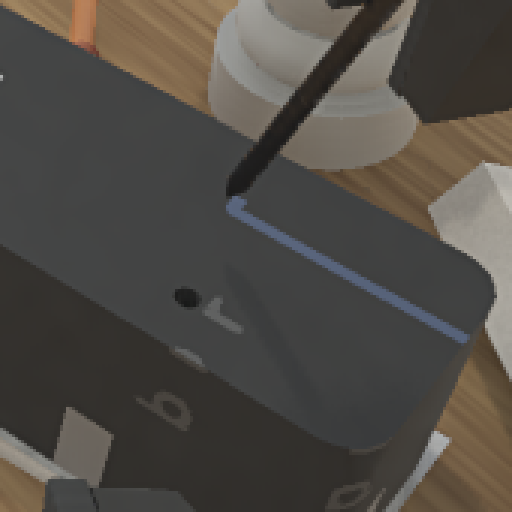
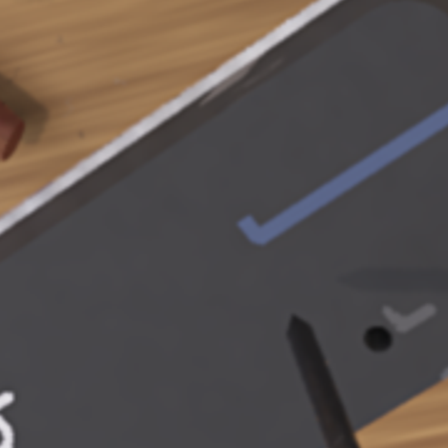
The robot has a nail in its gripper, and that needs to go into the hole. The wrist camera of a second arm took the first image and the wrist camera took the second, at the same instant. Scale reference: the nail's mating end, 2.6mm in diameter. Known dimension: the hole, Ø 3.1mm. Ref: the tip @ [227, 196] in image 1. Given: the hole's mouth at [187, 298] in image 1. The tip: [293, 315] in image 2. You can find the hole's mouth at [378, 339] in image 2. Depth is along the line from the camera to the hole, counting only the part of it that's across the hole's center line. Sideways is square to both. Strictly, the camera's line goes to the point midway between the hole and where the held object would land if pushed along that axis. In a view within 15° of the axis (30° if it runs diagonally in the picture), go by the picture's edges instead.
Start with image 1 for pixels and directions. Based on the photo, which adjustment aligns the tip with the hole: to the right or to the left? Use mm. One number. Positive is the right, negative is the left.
-0.9
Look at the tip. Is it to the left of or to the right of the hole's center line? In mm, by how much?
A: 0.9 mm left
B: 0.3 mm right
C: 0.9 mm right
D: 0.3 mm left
C
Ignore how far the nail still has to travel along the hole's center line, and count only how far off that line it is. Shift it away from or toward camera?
Toward
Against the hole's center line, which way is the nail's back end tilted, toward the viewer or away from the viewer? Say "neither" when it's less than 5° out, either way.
toward
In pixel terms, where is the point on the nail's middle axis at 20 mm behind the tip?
[288, 120]
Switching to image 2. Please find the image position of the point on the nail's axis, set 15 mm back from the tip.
[320, 387]
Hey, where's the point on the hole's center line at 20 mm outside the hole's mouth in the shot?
[347, 431]
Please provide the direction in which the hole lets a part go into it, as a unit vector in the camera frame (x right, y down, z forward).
[0.02, -0.38, 0.92]
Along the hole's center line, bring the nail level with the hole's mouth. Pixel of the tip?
[308, 282]
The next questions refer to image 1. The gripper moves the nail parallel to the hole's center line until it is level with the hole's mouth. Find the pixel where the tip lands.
[211, 245]
